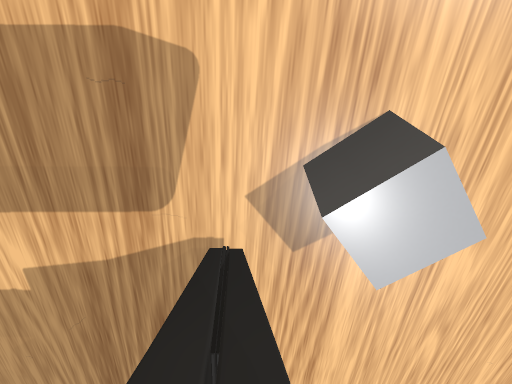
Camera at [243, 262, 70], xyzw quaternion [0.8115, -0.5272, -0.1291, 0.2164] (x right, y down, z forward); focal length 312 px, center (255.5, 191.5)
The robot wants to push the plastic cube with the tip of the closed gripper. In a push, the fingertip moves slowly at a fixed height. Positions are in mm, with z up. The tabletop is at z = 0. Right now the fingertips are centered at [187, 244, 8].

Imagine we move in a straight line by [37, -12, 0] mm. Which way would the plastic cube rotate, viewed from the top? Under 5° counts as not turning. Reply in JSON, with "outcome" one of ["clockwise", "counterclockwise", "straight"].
{"outcome": "clockwise"}

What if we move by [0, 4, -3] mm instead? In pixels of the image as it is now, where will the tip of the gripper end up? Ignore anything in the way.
[214, 258]

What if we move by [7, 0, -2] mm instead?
[236, 248]

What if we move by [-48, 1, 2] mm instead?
[169, 377]
